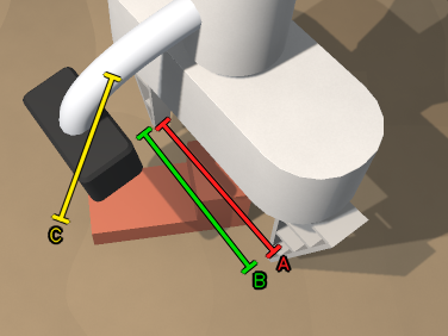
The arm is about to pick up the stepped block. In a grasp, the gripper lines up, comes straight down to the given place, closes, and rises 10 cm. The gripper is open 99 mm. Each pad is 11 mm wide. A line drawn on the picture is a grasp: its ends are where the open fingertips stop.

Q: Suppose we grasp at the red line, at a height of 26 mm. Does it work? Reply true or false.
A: true
